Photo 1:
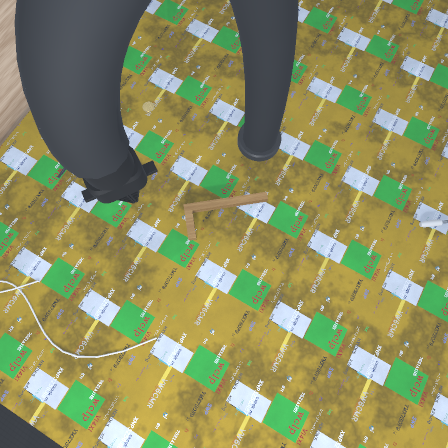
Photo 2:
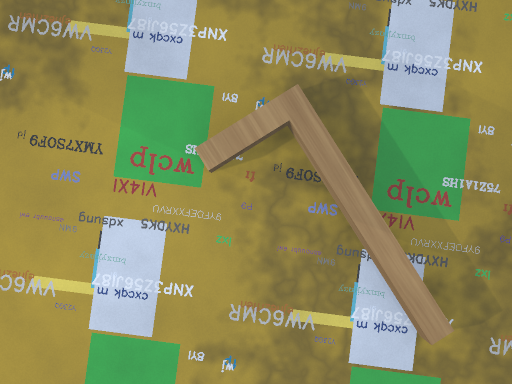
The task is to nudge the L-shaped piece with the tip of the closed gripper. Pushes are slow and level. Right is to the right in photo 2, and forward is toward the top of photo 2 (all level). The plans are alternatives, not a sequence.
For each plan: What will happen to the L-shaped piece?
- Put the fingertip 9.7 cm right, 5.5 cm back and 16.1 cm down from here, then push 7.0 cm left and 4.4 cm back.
It slides, and turns counterclockwise by about 40° (seen from above).
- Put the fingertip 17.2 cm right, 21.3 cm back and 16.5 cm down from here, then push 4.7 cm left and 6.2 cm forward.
It slides along with almost no turn.
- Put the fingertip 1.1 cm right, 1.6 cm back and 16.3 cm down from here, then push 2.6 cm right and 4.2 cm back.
It slides along with almost no turn.
